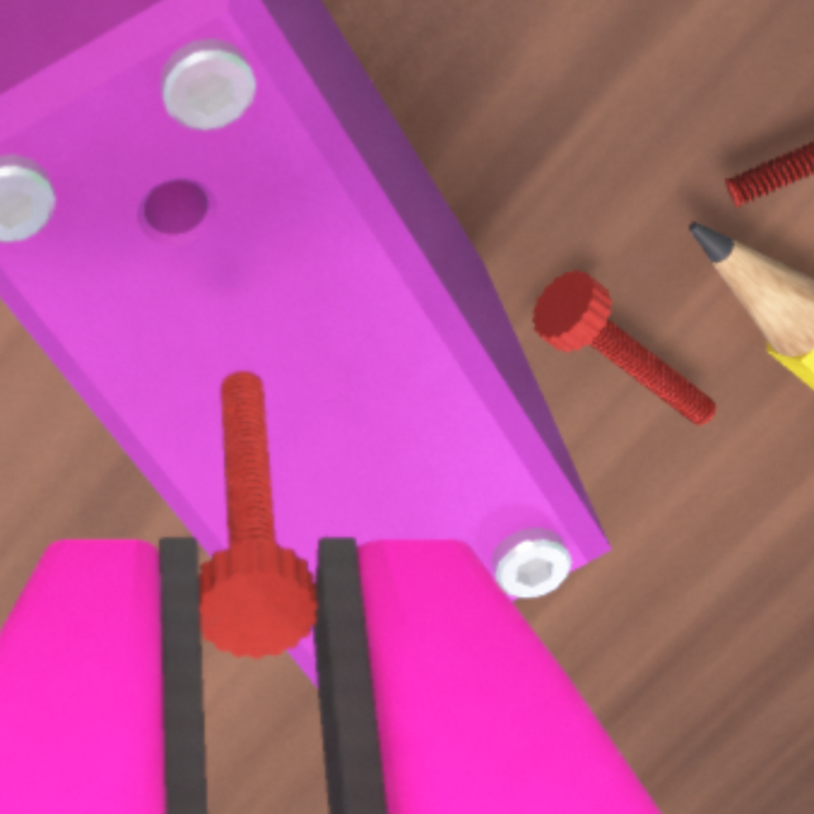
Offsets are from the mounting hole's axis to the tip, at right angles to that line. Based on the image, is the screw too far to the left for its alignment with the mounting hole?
No
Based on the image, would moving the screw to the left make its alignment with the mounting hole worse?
No
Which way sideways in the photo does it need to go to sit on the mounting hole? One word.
left
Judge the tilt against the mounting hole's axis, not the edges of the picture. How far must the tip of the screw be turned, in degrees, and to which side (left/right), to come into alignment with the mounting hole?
8 degrees, left
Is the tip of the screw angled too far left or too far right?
Too far right
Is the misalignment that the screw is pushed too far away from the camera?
Yes
